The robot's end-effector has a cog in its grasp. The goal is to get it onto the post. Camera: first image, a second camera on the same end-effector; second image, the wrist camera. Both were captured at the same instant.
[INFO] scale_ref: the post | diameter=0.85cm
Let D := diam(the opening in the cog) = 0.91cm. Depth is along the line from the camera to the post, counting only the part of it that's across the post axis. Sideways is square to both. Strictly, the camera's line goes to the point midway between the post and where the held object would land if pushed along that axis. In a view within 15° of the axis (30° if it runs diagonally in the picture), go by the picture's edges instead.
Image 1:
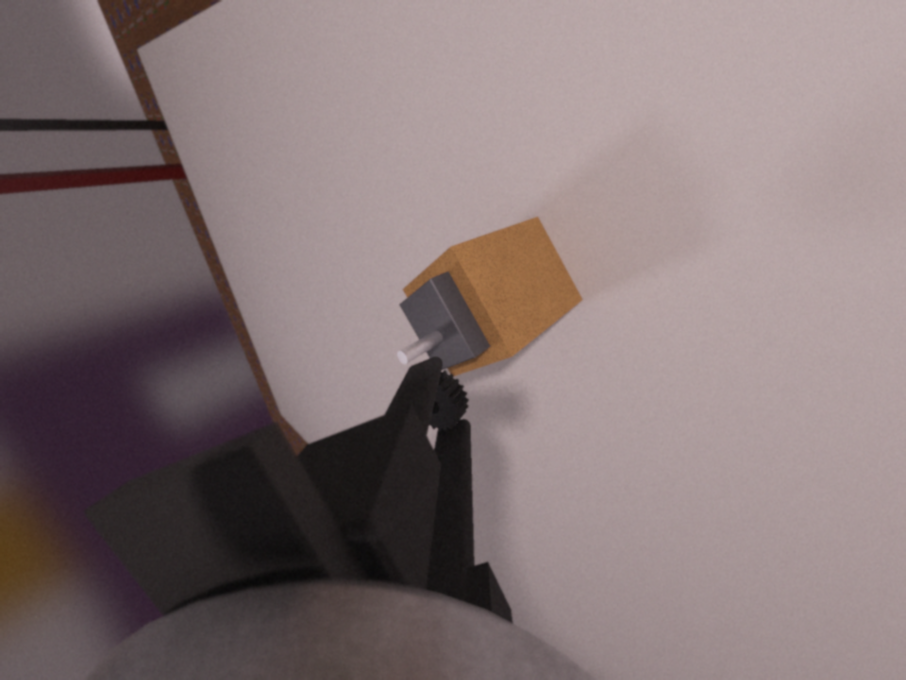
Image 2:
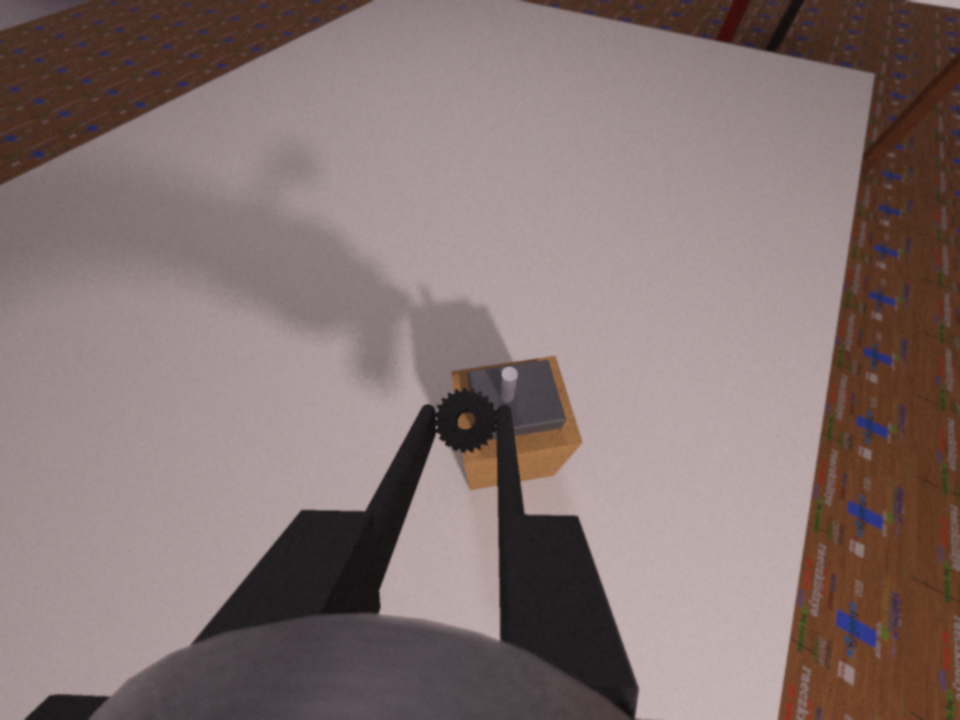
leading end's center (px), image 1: (443, 393)
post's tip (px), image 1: (402, 357)
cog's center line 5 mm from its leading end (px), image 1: (438, 398)
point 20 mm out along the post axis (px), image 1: (373, 374)
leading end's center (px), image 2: (467, 422)
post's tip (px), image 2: (509, 373)
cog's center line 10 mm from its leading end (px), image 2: (465, 419)
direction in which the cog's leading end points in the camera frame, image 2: [0.04, 0.30, 0.95]
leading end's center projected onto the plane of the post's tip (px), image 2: (467, 424)
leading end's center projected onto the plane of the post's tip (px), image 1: (447, 390)
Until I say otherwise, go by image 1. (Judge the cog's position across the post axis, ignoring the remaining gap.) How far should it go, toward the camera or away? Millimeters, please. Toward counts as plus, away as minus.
-21.0 mm
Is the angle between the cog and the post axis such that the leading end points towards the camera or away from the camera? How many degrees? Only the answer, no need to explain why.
11° away
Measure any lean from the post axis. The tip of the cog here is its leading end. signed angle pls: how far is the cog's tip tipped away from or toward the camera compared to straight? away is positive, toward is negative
+11°
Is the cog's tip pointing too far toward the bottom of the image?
No
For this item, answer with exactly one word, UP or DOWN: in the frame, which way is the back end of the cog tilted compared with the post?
DOWN
